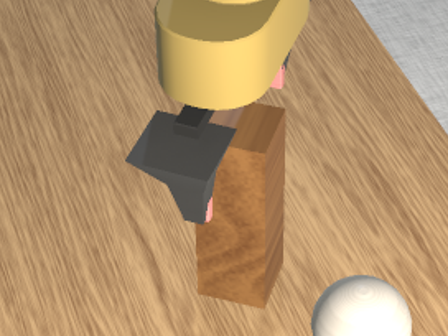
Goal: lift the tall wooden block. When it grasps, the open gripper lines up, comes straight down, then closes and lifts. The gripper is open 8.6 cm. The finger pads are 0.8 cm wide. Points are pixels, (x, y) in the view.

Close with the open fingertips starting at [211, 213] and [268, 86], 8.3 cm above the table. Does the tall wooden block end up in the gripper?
Yes.
